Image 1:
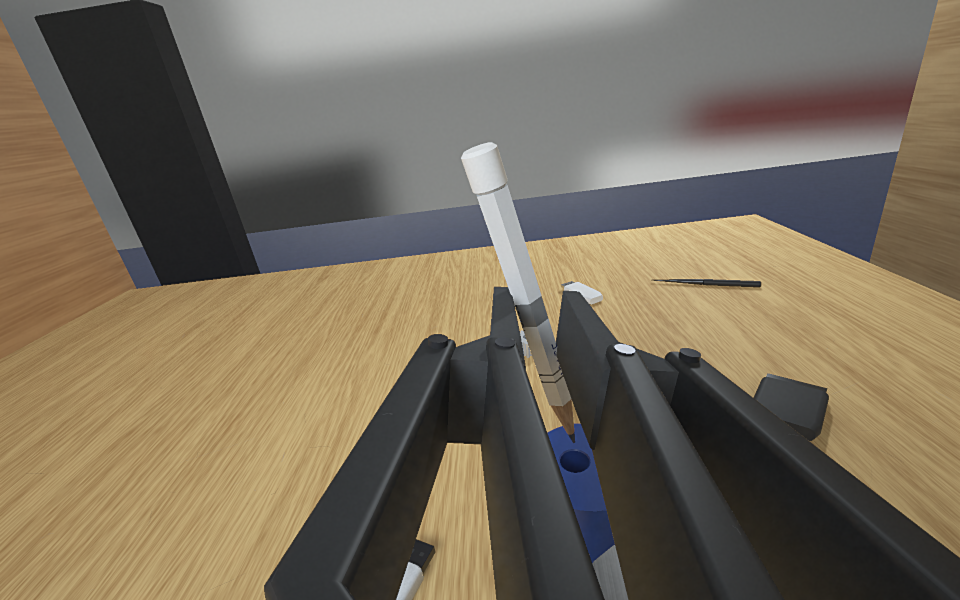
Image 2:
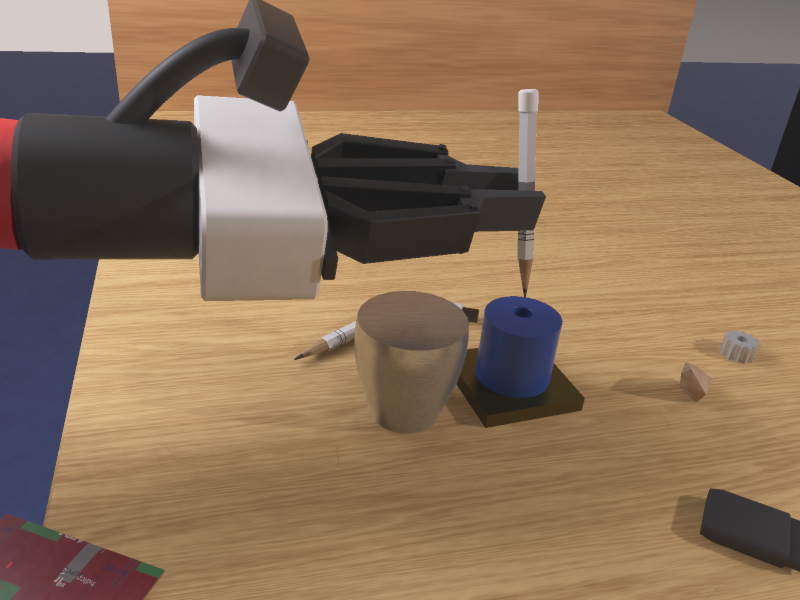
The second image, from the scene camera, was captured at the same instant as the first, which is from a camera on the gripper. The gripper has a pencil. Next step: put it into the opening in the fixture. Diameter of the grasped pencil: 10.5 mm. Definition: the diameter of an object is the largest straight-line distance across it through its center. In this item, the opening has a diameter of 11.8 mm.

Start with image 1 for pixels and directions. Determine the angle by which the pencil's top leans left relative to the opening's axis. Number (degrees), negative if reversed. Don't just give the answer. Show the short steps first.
Lower end at [574, 442]
50 mm back along its center line: [541, 343]
If it were straight, that would be at [568, 332]
The difference has a component of 27.1 px left
At about 2.93 px/mm, that's 27.1 / 2.93 = 9.2 mm
Its top leans asin(9.2 / 50) = 11° that way, so its lower end points right
Answer: 11
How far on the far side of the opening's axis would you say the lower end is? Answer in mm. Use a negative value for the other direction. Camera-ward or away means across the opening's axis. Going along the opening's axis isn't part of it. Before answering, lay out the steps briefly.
Image 1: lower end at [574, 442], opening at [574, 460]
Image 2: lower end at [524, 297], opening at [522, 311]
Let g be the gap along the axis, d the offset away from image 1's camera, and s the offset to the right in image 1
s ≈ 0.1 mm
In image 1 it looks 6.8 mm out along the axis: 0.7 g + 0.71 d = 6.8
In image 2 it looks -0.3 mm across the axis (right is positive): 0.95 d + 0.32 s = -0.3
Solving: g = 10.1 mm, d = -0.3 mm
Answer: -0.3
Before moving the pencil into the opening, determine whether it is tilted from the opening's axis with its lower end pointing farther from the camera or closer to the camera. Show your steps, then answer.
If it were straight, the pencil would be seen about 47° from end-on
It's seen about 42° from end-on
Its top leans 47 - 42 = 5° closer to the camera, so its lower end points farther from the camera
Answer: Farther
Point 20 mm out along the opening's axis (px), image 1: [572, 422]
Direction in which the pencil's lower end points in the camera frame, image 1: [0.32, 0.83, 0.46]
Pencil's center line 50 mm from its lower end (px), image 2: [526, 214]
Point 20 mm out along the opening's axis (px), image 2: [528, 282]
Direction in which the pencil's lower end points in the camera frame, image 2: [0.05, 0.94, 0.35]
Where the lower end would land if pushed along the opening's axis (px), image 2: [522, 312]
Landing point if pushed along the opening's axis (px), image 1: [574, 461]
